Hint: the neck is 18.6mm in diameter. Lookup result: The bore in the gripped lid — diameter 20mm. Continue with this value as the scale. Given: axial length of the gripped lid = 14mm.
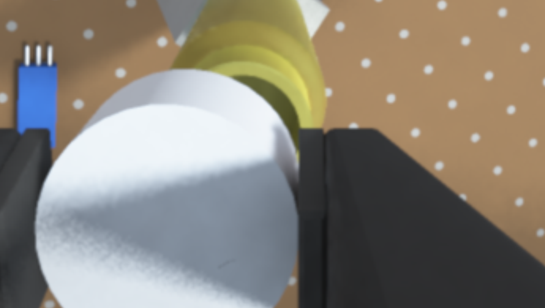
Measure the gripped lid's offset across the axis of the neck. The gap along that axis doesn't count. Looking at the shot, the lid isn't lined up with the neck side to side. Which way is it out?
Left
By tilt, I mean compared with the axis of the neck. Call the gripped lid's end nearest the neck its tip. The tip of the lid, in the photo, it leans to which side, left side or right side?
right
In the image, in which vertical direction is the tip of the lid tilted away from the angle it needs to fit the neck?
Up
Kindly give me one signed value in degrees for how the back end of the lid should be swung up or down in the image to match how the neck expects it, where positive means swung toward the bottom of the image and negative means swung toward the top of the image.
-2.1°
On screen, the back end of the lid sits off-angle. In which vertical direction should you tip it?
Up
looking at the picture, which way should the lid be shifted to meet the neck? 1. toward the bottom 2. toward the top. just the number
1
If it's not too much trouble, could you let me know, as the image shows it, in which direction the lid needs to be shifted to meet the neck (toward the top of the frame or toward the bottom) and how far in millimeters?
Toward the bottom of the frame, 2 mm
